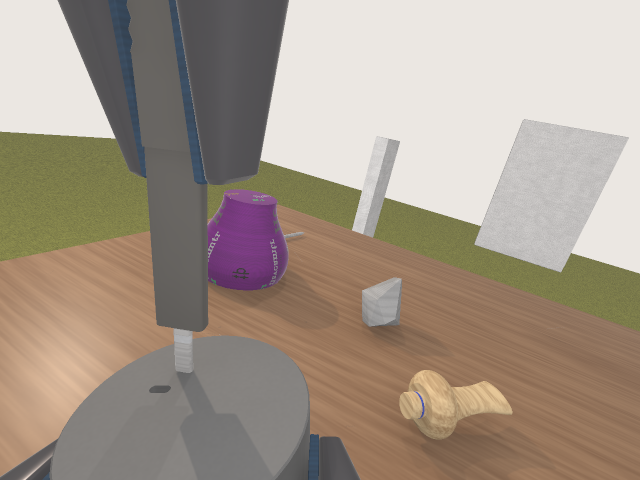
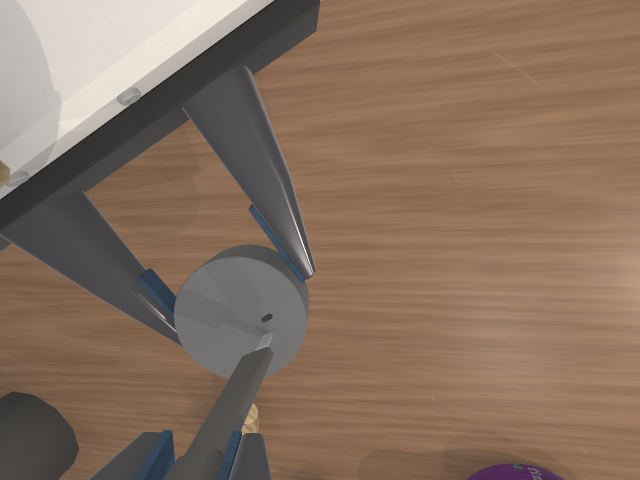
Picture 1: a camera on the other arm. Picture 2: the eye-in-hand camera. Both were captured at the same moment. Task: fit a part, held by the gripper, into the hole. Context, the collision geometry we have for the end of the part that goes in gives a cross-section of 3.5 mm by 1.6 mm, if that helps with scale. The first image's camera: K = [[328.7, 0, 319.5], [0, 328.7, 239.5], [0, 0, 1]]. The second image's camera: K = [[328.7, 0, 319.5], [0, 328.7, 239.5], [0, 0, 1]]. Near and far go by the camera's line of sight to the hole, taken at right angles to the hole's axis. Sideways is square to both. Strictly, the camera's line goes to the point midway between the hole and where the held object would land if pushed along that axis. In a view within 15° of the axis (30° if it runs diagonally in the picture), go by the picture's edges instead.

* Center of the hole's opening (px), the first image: [160, 389]
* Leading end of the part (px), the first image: [184, 369]
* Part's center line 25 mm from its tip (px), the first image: [180, 254]
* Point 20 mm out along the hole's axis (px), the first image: [141, 293]
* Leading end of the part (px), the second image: [268, 335]
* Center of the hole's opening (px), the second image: [266, 318]
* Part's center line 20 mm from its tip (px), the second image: [246, 378]
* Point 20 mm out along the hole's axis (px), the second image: [251, 354]
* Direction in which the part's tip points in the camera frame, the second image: [0.12, -0.25, 0.96]
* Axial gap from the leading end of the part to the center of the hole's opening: 0.0003 m
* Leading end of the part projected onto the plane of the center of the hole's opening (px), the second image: [268, 335]
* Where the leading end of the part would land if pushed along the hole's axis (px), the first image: [184, 370]
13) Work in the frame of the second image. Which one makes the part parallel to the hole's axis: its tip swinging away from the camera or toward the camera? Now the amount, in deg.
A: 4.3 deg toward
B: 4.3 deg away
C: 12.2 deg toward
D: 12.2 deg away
B
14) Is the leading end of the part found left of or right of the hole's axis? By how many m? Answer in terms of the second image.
Right, 0.0023 m
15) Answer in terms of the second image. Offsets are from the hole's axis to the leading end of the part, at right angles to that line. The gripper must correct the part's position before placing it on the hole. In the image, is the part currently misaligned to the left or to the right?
To the right
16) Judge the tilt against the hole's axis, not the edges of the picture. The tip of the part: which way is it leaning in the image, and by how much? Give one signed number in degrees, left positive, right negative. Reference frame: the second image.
-4.0°
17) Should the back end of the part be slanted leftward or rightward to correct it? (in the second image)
It should be slanted rightward.
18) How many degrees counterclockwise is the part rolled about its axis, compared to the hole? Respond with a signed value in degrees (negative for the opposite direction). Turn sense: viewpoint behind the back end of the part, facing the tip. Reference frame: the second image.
-5.6
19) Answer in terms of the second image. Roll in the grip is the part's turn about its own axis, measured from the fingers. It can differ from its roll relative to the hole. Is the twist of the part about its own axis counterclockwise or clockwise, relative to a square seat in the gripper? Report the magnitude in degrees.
Counterclockwise, 26.7 deg
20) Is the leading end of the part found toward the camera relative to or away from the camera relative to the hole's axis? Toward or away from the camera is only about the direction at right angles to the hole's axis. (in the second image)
Away
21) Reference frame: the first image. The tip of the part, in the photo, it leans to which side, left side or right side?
left
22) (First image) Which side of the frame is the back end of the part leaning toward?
Right
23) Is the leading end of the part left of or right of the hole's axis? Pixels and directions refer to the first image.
Right
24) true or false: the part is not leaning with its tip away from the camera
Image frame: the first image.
false
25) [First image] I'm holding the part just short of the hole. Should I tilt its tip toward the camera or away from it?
Toward the camera.
